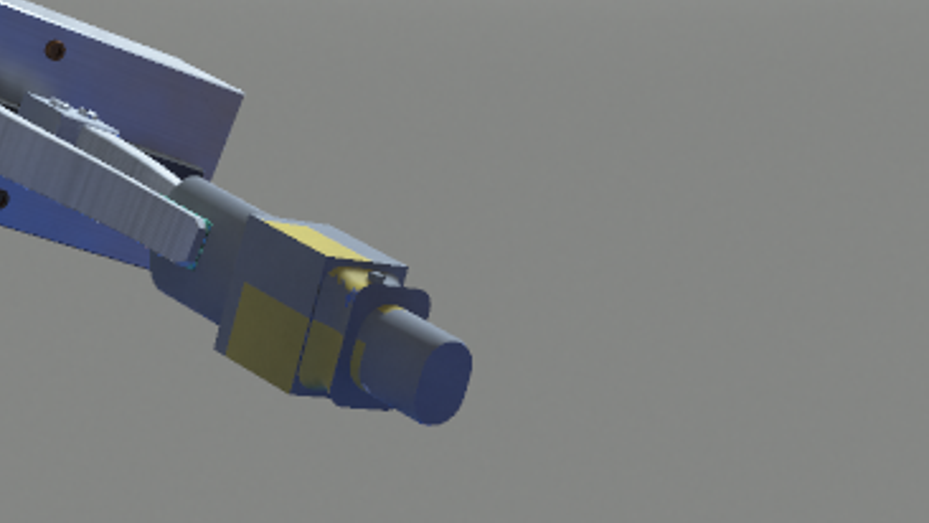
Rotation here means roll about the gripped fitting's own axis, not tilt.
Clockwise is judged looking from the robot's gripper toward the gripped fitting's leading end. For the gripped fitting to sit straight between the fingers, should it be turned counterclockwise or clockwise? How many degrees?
8 degrees counterclockwise
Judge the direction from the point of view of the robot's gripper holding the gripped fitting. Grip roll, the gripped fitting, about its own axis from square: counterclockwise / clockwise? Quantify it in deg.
8 degrees clockwise
